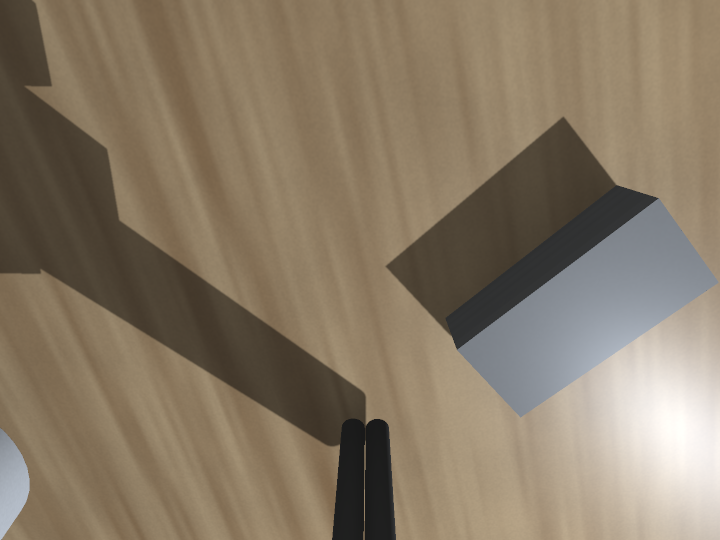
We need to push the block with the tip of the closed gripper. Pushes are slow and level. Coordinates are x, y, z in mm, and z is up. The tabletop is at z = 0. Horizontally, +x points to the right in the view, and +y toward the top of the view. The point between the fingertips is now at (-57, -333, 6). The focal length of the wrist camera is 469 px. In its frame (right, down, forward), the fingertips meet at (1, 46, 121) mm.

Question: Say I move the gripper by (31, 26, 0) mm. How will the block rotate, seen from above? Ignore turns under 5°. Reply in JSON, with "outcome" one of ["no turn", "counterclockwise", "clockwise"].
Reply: {"outcome": "no turn"}

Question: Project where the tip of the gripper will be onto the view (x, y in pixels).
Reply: (495, 360)
